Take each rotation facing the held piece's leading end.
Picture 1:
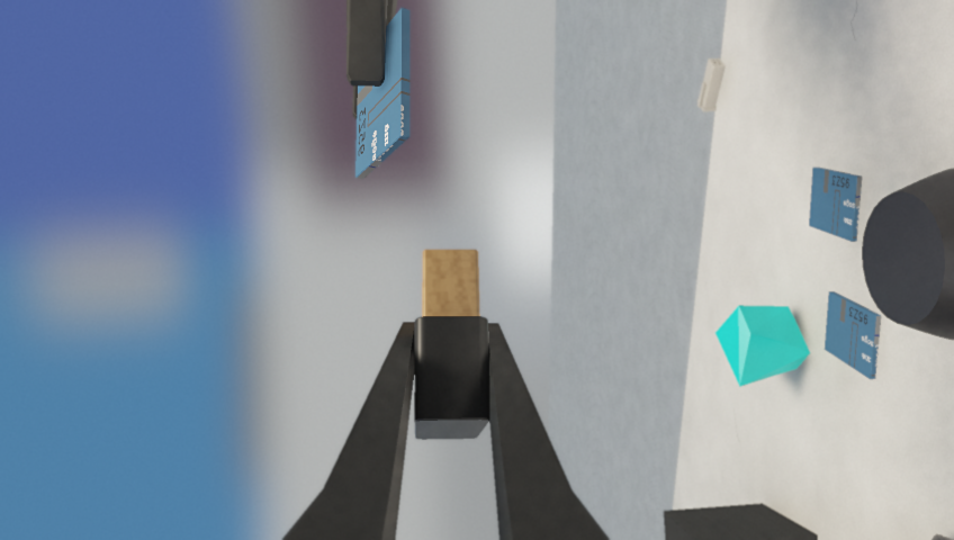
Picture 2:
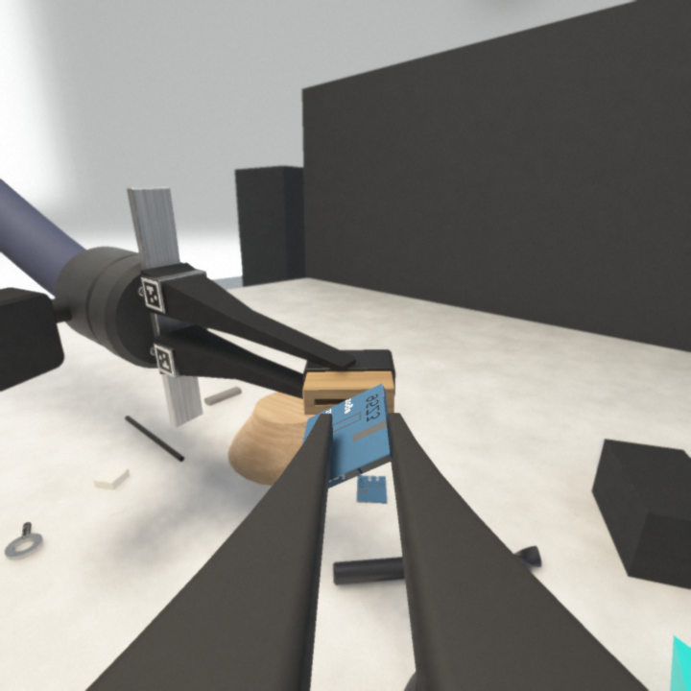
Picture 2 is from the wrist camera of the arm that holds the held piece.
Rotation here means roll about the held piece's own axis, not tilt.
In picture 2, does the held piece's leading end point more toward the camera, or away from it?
Away
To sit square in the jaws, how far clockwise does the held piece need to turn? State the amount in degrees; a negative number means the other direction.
-28
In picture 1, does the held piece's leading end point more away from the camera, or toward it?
Toward
